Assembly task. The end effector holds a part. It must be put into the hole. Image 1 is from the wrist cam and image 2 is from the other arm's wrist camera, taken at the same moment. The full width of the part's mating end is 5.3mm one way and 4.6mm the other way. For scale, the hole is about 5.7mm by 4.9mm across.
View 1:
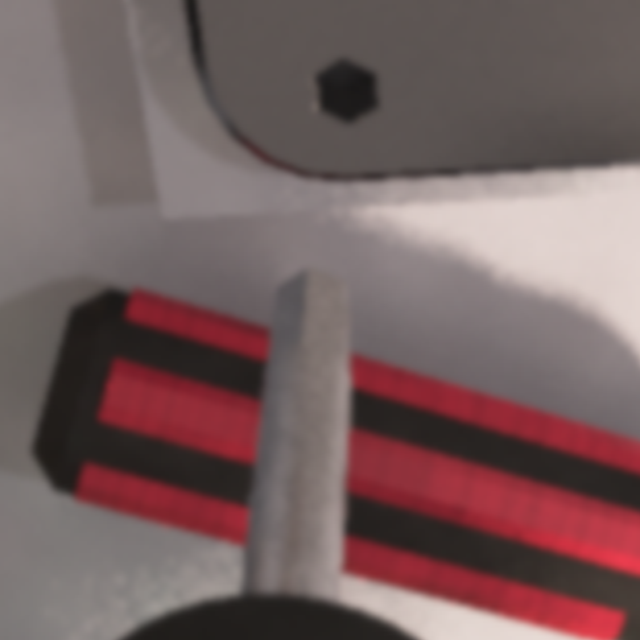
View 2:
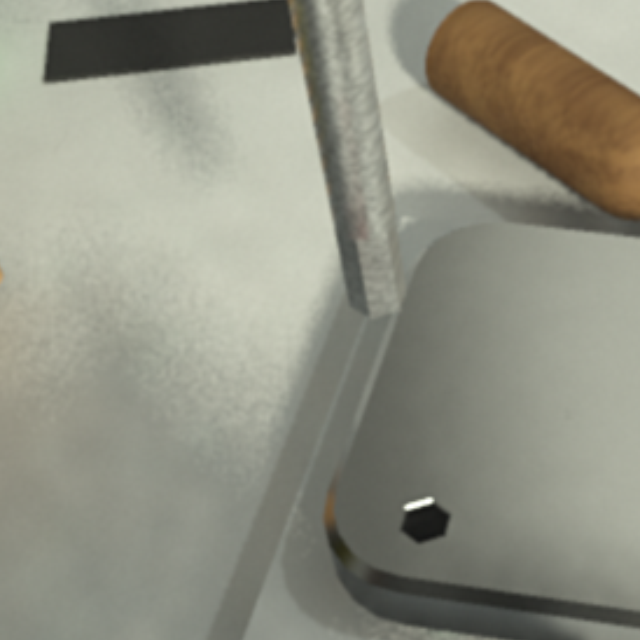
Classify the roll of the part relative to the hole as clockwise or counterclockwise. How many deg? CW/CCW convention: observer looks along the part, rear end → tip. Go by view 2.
1° counterclockwise

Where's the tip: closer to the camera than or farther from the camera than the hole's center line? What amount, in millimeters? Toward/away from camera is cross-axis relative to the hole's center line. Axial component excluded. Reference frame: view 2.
0.9 mm farther

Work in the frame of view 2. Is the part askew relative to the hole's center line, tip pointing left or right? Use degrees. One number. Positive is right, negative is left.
0

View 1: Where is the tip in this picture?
x=314, y=299

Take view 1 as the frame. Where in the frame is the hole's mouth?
x=345, y=92

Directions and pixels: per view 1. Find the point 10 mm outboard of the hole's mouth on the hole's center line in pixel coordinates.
x=342, y=146

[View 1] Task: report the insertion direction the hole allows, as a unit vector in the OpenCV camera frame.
[-0.04, -0.62, 0.78]

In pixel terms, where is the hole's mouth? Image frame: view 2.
x=425, y=521

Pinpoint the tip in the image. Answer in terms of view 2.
x=378, y=300

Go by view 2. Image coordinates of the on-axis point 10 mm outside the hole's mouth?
x=416, y=466

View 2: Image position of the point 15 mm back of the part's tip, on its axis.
x=356, y=173

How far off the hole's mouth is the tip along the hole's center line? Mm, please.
34.3 mm

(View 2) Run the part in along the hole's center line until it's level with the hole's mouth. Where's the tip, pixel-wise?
x=416, y=516

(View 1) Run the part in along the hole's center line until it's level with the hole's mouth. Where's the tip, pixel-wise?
x=331, y=88

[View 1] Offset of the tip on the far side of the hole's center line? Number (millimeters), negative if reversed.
-0.3
